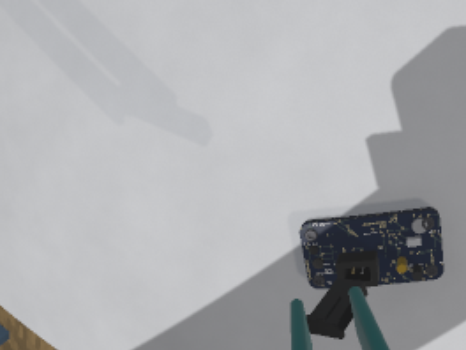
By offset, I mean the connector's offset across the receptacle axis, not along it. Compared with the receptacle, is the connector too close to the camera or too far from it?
Too close
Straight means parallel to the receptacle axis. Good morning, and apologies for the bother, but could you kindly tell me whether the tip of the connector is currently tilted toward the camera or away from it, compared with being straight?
Toward
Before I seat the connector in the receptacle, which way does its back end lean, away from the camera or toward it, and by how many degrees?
Away from the camera, by 17 degrees.
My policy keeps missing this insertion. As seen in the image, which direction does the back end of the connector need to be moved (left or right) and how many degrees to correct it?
Right, 16 degrees
